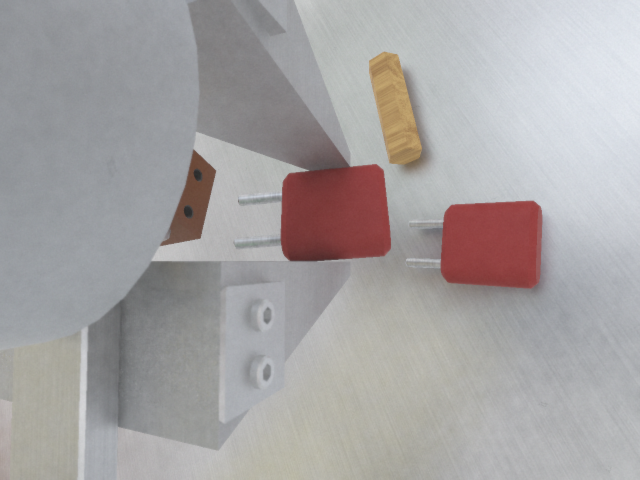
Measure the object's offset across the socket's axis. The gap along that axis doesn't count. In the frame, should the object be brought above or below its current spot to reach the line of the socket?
Above

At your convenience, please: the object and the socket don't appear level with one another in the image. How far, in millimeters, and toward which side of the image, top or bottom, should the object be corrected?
Toward the top, 15 mm

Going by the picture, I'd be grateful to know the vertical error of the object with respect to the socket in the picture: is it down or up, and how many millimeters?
Down, 15 mm

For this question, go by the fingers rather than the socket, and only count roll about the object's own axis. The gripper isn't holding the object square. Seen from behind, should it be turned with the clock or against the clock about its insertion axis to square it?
It should be turned against the clock.

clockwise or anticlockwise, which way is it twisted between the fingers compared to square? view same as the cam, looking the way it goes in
clockwise

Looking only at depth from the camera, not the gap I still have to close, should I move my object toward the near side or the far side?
Toward the far side.

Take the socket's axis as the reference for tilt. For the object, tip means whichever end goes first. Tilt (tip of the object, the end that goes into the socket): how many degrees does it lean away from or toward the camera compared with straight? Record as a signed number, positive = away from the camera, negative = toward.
-16°

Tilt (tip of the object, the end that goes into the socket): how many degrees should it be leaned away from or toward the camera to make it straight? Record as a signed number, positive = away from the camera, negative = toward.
16°

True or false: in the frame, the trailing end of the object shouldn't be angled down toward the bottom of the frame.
True
